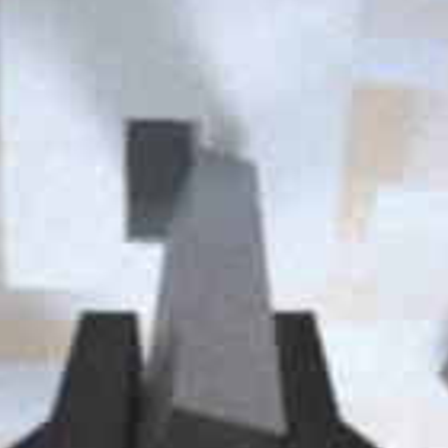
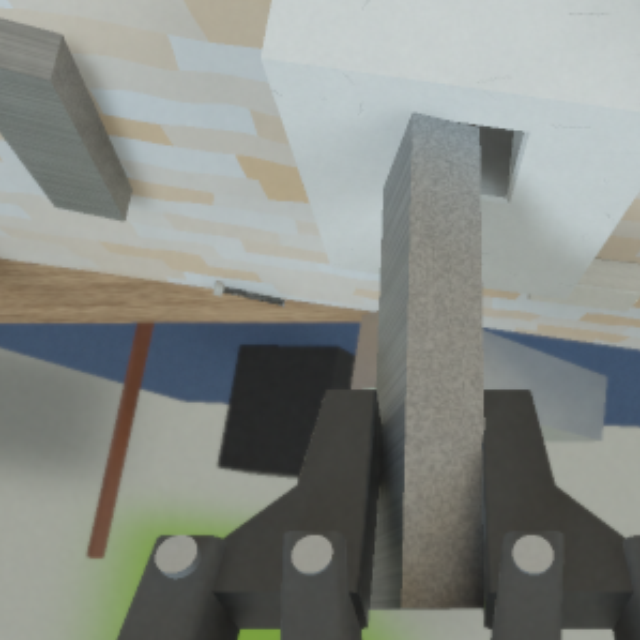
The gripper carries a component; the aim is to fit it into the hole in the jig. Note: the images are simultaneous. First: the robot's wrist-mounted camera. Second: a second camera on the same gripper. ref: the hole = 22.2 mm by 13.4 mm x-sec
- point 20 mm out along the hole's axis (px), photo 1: [170, 213]
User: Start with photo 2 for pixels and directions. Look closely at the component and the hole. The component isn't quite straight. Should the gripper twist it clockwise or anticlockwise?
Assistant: anticlockwise
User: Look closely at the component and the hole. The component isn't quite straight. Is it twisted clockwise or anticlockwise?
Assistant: clockwise
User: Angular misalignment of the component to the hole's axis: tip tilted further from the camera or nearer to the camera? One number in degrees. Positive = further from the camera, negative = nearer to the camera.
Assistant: 7.7
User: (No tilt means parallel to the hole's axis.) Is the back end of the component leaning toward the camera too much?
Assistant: Yes
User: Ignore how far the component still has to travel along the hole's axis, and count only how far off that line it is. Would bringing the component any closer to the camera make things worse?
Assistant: Yes
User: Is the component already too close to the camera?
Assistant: Yes
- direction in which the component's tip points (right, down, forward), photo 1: [0.00, -0.53, 0.85]
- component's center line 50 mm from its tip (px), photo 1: [202, 368]
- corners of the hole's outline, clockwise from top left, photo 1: [127, 119], [204, 120], [199, 240], [125, 240]
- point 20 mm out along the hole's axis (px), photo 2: [462, 275]
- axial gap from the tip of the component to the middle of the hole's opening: 2 mm
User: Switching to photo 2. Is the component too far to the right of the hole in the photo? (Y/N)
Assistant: N
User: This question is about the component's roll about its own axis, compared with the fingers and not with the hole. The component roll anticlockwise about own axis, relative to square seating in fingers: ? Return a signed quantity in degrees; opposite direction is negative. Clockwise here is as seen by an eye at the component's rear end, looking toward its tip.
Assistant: -18.4
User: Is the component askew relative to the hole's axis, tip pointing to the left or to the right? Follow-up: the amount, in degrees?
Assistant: left, 6.4 degrees
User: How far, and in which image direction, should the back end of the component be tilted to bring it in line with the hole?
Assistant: 6.4° to the left
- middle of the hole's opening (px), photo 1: [164, 181]
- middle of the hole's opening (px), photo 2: [475, 165]
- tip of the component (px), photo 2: [428, 159]
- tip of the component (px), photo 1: [209, 203]
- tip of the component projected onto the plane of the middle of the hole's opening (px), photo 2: [429, 148]
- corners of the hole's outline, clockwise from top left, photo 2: [439, 122], [524, 134], [505, 201], [435, 191]
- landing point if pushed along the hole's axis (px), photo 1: [208, 200]
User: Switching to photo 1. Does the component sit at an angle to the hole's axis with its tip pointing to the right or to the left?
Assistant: right
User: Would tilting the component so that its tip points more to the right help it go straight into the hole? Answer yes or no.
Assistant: no
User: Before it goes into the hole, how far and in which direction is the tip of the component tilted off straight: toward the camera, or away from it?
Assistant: 5.3° toward the camera
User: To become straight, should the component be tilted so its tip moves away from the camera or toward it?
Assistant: It should be tilted so its tip moves away from the camera.
